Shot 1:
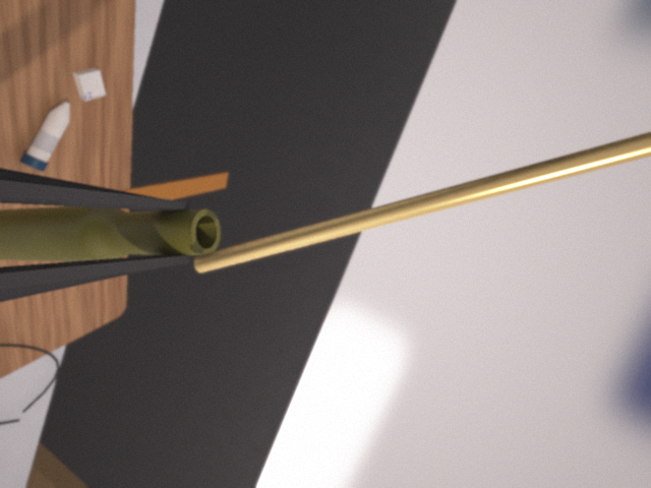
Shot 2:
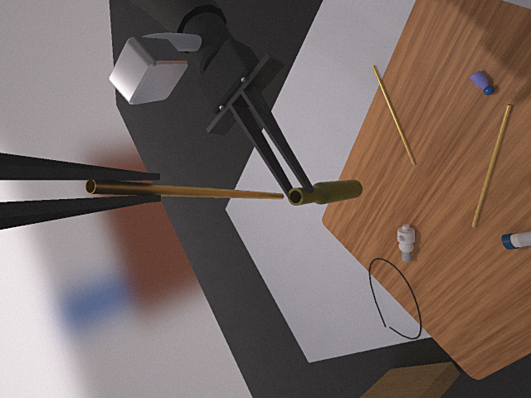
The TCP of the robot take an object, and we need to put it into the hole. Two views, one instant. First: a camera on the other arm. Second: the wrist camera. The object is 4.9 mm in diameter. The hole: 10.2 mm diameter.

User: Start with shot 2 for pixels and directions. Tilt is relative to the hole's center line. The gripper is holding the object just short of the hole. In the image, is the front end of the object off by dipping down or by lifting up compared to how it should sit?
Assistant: down
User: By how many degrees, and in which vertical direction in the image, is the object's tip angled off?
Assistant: 3.6° down
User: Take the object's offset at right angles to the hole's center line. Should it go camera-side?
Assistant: Yes.
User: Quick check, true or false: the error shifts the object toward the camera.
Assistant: False
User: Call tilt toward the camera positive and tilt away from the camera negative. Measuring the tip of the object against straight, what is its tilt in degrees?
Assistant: -13.5°
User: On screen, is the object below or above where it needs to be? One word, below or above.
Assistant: above
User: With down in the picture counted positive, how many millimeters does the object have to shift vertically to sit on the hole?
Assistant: 2 mm
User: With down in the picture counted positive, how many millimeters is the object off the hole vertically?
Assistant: -2 mm
